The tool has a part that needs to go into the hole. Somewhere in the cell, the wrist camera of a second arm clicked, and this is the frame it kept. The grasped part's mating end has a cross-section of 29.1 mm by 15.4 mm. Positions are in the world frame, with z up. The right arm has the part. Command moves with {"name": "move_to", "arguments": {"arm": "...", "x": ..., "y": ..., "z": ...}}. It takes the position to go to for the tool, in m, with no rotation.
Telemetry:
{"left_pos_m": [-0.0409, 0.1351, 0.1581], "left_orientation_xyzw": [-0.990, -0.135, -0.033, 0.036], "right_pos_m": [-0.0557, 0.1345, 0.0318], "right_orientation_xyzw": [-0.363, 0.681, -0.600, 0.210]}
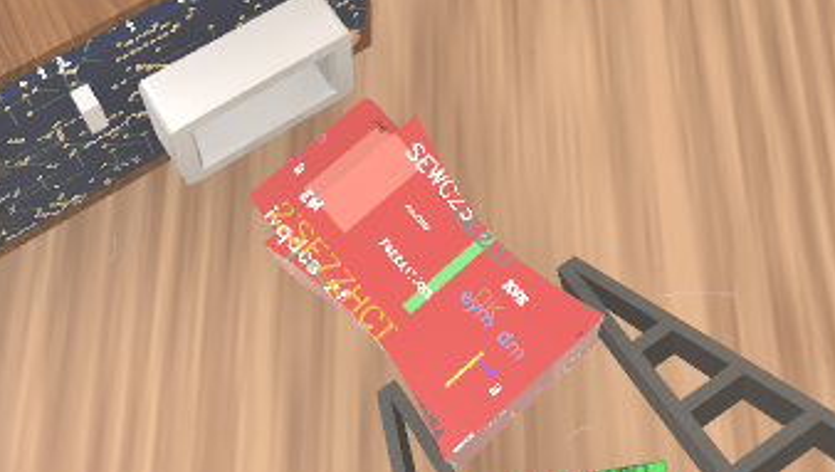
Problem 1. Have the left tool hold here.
{"name": "move_to", "arguments": {"arm": "left", "x": -0.0409, "y": 0.1351, "z": 0.1581}}
